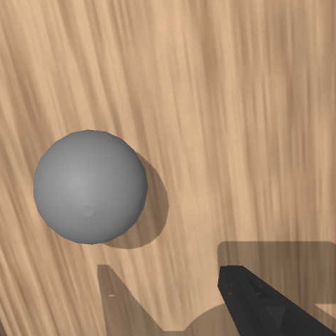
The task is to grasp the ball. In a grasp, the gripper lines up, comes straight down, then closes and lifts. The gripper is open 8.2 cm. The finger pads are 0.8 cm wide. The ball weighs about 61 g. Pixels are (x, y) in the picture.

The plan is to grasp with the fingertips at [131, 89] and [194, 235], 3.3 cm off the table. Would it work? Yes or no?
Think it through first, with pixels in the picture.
Way in: clear.
Between the pads: nothing. They close 0.6 cm to the side of it.
Answer: No
